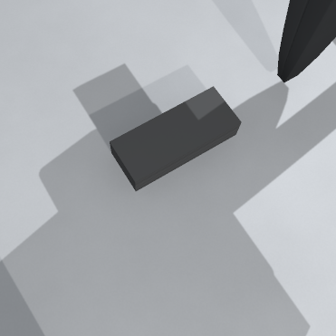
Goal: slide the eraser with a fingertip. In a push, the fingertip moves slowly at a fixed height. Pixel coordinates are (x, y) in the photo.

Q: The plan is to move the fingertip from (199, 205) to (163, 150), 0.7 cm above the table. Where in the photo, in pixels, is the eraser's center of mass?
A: (175, 138)

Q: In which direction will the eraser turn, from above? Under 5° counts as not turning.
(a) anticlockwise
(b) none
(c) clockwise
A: c
